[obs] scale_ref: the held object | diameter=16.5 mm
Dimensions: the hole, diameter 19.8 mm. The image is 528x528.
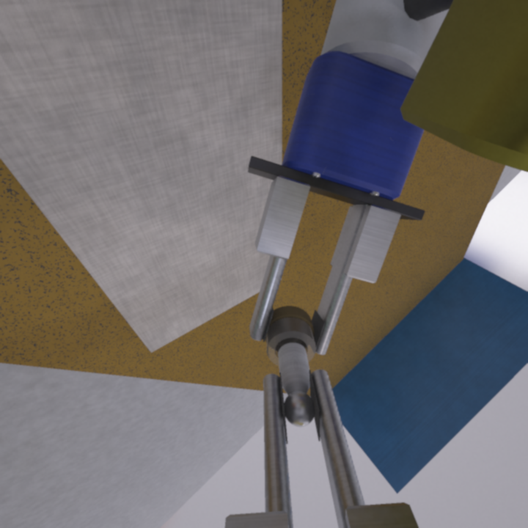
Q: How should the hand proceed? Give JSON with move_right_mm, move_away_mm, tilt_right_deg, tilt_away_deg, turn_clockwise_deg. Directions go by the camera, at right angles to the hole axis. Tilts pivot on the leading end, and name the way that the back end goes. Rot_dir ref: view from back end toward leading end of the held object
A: {"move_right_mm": -0.3, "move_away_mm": -0.1, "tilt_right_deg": 1, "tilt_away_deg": 1, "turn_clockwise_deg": 0}
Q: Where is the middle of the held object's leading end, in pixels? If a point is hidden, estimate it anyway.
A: (292, 352)
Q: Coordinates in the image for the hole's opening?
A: (291, 350)
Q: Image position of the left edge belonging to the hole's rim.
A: (275, 352)
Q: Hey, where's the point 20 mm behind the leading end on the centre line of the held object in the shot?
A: (295, 380)
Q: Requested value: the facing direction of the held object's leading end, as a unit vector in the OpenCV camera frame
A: [0.00, -0.43, 0.90]
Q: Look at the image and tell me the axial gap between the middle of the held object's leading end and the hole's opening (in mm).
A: 2
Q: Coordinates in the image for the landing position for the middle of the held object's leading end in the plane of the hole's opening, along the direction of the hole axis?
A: (291, 350)
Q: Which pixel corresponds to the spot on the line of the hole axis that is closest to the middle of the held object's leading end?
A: (291, 352)
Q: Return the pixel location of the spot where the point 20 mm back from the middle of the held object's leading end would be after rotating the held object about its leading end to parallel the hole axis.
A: (296, 381)
